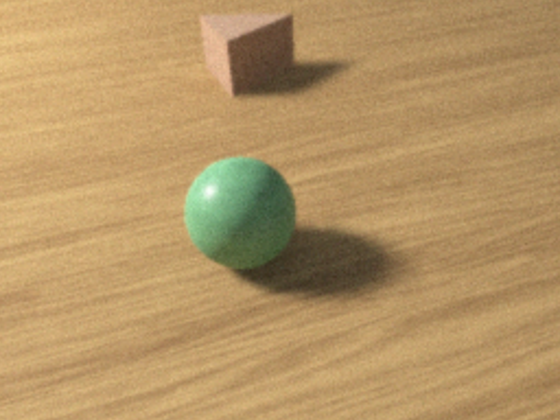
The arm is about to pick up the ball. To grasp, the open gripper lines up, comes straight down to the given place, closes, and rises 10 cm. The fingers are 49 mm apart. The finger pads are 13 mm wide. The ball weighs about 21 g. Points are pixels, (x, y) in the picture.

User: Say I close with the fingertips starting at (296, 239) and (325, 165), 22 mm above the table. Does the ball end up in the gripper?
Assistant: No.
